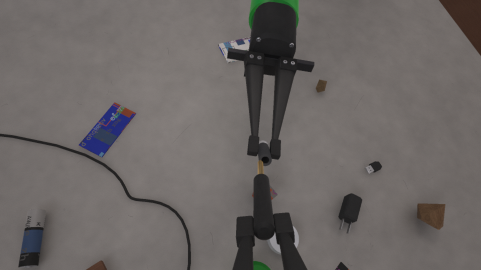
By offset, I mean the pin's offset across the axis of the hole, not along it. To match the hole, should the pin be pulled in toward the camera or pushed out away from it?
Pushed out

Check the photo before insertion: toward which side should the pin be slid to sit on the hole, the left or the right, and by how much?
The right, 4.1 mm

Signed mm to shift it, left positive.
-4.1 mm

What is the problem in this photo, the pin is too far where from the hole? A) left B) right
A

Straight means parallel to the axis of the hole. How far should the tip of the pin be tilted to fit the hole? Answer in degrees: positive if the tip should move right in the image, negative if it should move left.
-1.7°

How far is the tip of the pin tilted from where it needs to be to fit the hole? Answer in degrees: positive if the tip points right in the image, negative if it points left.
+1.7°

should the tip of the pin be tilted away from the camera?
no
